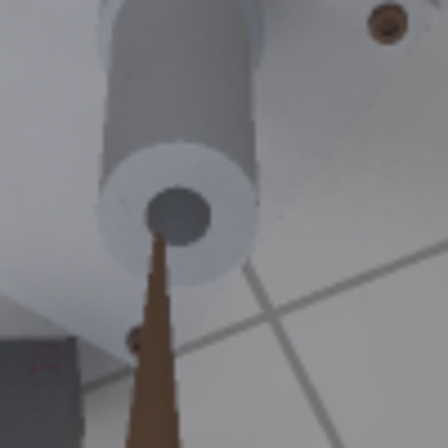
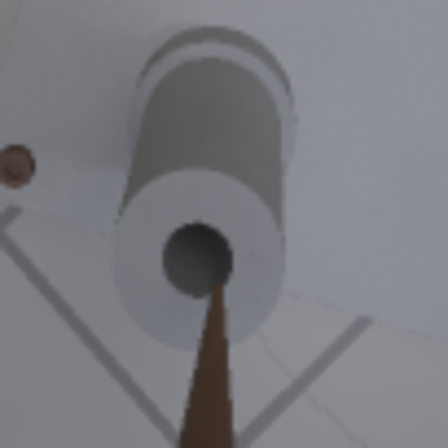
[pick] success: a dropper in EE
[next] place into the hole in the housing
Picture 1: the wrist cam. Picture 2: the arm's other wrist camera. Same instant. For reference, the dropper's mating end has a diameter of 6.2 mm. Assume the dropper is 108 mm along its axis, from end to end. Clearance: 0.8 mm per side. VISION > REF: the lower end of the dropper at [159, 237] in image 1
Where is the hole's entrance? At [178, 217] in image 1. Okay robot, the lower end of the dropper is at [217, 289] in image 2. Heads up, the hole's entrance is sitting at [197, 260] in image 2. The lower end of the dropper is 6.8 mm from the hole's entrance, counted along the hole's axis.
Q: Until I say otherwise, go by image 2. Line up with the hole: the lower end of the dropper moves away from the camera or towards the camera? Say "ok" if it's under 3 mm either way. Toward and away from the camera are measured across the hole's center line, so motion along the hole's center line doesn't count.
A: ok

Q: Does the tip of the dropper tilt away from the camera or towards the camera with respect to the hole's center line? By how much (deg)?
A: 0°
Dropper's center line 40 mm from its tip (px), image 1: [153, 444]
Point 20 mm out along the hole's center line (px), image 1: [177, 308]
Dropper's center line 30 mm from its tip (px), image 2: [208, 419]
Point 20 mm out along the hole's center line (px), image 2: [189, 335]
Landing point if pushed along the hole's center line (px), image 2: [219, 265]
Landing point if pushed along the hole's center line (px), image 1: [159, 208]
